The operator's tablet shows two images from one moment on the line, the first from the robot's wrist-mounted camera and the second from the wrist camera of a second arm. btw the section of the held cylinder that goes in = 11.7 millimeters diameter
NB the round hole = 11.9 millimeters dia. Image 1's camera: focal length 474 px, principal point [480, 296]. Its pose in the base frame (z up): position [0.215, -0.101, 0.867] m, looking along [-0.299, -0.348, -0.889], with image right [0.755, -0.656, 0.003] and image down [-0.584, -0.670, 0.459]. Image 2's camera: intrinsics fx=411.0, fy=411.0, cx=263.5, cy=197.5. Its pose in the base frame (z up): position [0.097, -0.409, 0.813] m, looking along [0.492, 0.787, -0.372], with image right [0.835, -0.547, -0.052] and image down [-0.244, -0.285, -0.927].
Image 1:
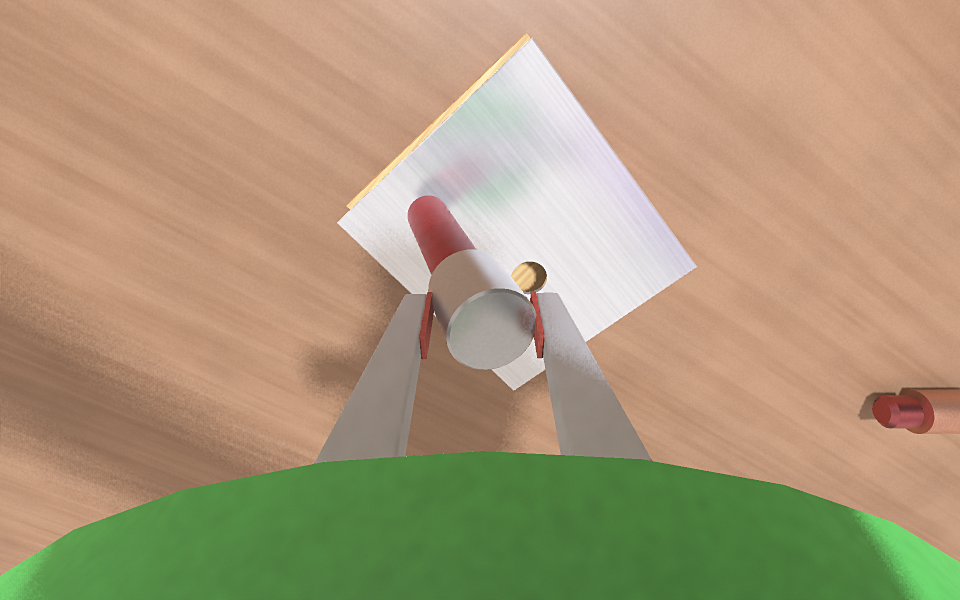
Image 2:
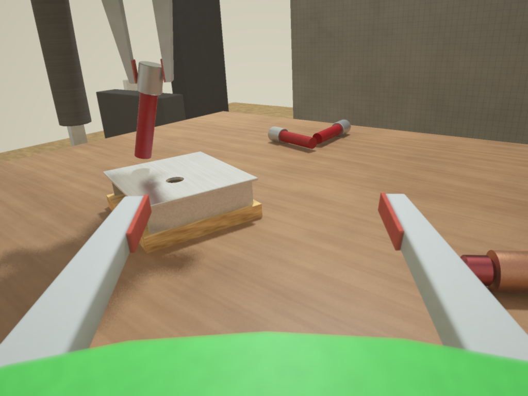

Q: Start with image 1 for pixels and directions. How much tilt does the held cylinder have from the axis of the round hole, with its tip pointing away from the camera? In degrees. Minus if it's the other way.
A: -1
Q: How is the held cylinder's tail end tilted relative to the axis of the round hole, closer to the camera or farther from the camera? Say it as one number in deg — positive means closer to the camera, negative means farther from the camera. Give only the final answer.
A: -1
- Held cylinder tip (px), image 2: [142, 155]
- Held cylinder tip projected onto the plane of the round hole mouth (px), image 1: [430, 205]
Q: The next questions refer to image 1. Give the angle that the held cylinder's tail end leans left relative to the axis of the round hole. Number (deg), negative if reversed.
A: -16
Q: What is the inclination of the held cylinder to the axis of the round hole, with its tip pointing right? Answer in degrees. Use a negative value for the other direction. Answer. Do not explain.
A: -16
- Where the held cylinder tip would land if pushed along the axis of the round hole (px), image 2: [145, 168]
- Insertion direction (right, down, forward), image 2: [0.05, 0.93, 0.37]
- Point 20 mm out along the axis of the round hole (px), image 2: [170, 150]
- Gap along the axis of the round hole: 9.6 mm
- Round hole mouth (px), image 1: [528, 278]
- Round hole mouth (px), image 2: [174, 179]
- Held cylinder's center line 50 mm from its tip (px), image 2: [149, 85]
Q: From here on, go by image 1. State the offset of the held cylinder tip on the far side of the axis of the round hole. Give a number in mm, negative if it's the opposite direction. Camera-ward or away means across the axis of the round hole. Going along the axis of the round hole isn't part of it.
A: -24.7
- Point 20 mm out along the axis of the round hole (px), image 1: [535, 307]
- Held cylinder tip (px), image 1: [427, 215]
